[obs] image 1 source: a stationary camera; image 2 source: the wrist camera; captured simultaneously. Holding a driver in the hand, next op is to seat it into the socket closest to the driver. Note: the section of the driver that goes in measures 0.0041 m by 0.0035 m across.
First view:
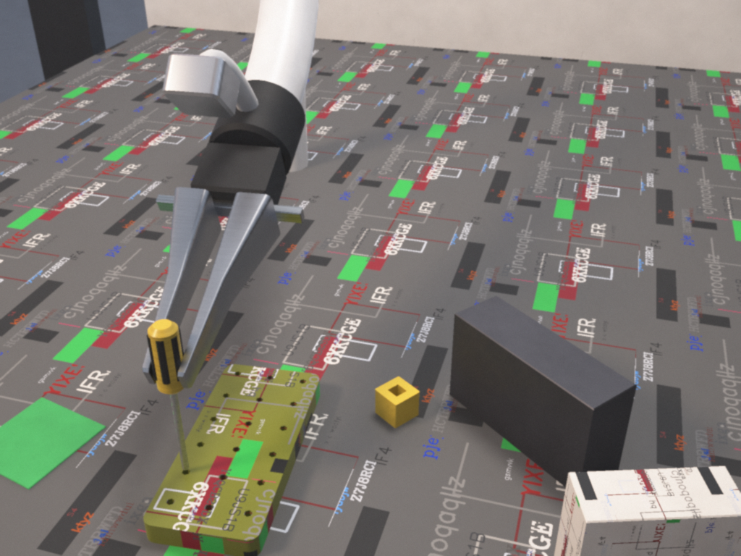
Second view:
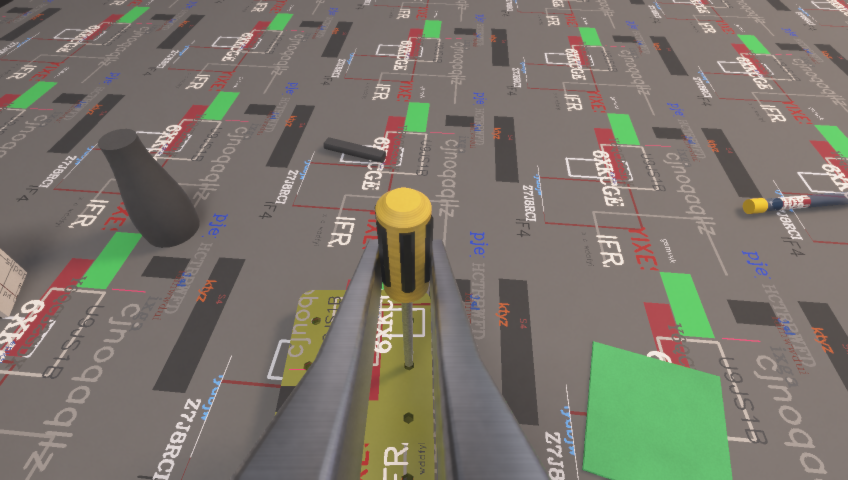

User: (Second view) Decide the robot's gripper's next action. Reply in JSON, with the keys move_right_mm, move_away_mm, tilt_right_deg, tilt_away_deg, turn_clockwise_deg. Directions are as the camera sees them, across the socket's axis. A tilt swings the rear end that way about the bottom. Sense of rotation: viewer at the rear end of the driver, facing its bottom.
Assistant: {"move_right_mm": 0.0, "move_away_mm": 0.2, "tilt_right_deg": 0, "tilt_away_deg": 0, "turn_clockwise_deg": 0}
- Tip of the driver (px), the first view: [185, 468]
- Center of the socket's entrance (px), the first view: [186, 471]
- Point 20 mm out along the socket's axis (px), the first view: [181, 446]
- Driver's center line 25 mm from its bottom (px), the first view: [180, 435]
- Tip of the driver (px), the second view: [408, 363]
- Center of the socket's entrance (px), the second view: [408, 365]
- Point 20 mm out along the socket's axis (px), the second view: [408, 344]
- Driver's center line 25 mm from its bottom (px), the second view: [407, 336]
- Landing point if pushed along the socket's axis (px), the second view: [409, 365]
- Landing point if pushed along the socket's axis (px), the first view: [186, 471]
